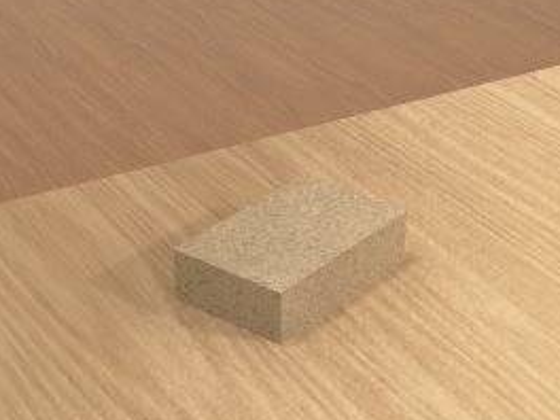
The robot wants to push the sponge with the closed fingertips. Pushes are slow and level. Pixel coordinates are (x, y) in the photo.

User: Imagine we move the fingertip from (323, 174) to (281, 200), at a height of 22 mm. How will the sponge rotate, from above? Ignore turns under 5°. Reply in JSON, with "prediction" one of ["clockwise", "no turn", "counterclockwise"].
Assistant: {"prediction": "counterclockwise"}
